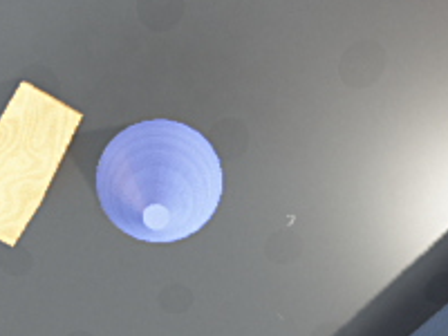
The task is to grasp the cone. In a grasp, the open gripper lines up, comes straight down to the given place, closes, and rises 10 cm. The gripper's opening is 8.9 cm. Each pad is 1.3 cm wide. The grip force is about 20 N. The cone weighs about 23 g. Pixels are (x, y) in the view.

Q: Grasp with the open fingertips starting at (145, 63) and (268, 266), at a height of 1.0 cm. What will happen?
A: A finger catches its edge, and pushes it aside.
